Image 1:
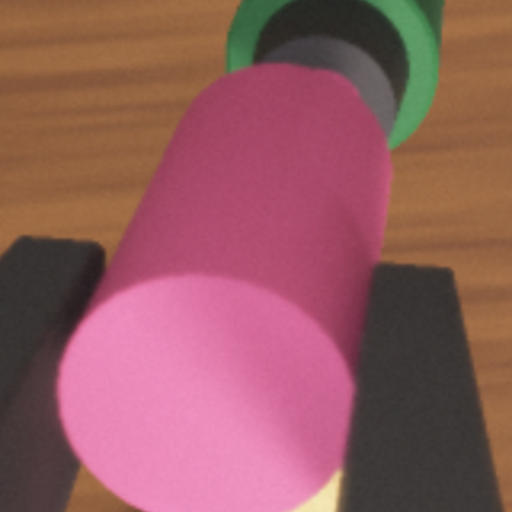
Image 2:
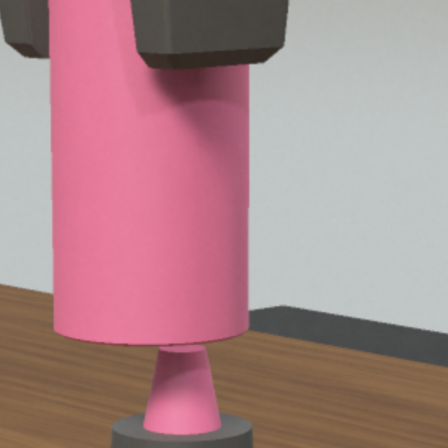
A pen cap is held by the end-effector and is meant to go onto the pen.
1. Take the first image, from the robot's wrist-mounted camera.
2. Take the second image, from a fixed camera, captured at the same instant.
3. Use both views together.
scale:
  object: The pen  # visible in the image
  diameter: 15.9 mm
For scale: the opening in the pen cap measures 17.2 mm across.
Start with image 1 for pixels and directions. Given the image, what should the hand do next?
Move the pen cap 1.9 mm right and 2.6 mm towards the camera. Then push it straight on.
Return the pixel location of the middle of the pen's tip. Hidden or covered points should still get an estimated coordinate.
(312, 140)
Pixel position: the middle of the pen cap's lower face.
(282, 166)
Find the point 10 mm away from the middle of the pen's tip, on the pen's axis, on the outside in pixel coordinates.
(300, 182)
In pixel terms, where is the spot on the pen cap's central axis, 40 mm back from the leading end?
(213, 390)
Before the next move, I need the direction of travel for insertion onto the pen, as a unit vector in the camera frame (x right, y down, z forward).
[-0.01, -0.47, 0.88]
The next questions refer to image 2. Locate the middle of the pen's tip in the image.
(182, 347)
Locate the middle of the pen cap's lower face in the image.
(151, 329)
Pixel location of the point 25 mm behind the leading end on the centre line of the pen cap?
(150, 82)
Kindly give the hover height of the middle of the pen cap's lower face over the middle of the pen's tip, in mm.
1.7 mm
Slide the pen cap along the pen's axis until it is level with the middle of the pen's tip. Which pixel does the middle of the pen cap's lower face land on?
(151, 346)
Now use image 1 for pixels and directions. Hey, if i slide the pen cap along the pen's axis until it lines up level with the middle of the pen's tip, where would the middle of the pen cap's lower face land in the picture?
(284, 159)
